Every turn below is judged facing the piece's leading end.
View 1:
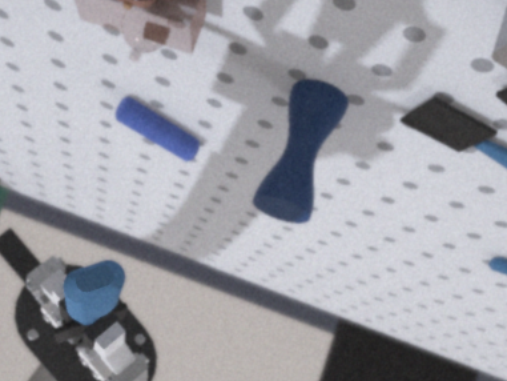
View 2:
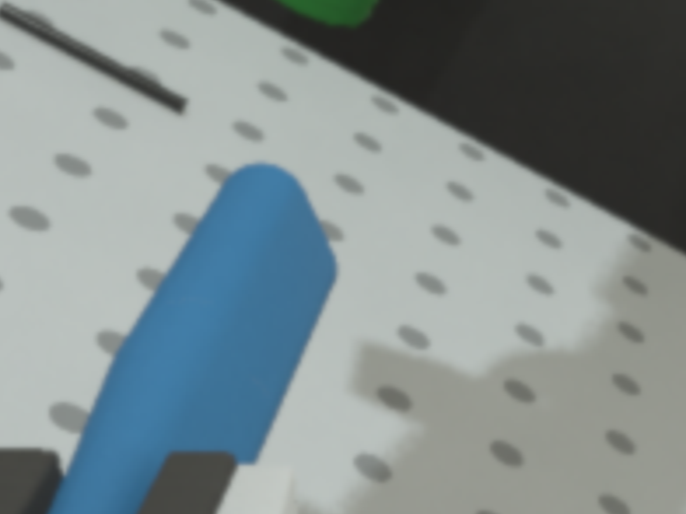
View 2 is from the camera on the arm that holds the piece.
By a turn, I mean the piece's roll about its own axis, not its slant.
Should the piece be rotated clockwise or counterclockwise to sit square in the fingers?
Counterclockwise
